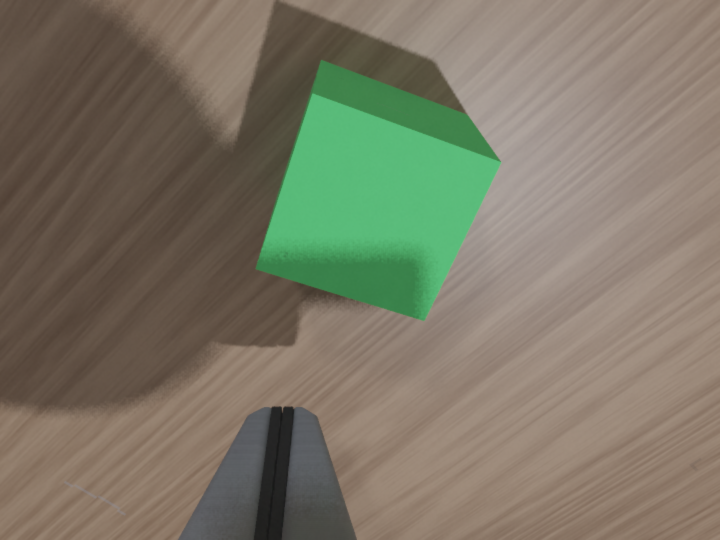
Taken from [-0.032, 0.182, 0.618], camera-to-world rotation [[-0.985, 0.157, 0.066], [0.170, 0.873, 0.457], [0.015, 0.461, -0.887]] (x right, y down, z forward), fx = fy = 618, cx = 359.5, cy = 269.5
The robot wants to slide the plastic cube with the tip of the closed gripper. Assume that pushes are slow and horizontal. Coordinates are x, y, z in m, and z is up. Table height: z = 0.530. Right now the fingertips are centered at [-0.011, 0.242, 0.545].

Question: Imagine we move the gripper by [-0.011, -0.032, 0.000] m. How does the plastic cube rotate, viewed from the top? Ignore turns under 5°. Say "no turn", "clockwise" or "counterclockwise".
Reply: clockwise

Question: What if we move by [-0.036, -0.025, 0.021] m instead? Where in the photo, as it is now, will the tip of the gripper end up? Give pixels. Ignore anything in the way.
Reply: [569, 311]

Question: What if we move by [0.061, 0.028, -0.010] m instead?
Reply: [9, 537]

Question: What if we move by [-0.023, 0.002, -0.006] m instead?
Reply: [431, 379]

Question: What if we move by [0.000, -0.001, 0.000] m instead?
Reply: [282, 411]

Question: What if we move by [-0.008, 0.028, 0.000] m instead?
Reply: [363, 534]
